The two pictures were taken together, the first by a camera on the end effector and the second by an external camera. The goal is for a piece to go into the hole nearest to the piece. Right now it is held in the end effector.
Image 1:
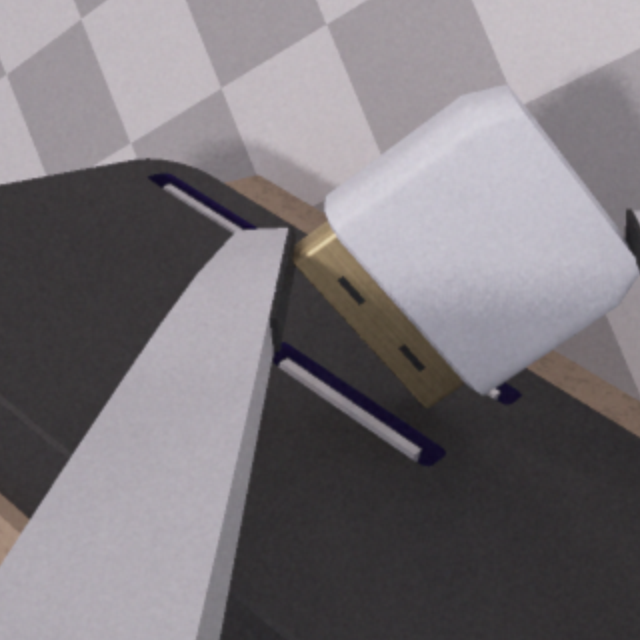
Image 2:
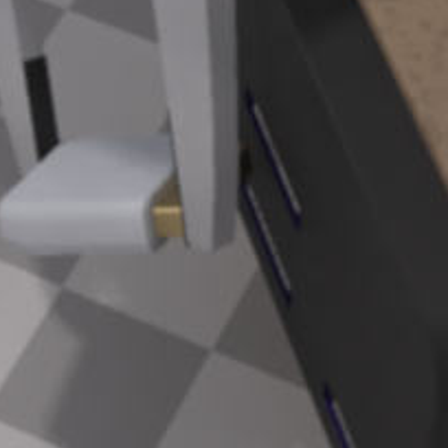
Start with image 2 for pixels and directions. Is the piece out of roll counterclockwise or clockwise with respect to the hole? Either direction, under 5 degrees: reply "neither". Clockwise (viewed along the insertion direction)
counterclockwise
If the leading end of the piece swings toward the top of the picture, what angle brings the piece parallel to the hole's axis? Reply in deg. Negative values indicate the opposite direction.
10
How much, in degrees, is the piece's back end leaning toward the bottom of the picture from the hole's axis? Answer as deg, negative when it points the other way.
-10
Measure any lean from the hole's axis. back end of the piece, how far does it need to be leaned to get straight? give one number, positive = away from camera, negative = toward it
-33°
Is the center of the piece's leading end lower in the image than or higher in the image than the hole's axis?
lower
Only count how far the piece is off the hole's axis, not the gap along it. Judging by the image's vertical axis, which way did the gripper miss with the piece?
Down
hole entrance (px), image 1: (350, 400)
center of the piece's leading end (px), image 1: (361, 329)
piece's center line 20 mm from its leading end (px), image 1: (468, 253)
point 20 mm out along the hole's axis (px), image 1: (390, 288)
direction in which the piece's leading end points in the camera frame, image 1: [-0.79, 0.58, 0.19]
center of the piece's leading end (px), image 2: (224, 189)
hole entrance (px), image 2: (272, 157)
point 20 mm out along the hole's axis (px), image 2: (170, 180)
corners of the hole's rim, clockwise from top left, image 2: (245, 81), (301, 216), (299, 237), (244, 102)
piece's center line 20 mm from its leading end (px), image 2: (126, 192)
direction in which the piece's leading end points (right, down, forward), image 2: [0.91, -0.04, -0.41]
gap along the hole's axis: 10 mm
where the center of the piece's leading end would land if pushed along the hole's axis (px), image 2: (276, 177)
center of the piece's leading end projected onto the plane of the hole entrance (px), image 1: (342, 384)
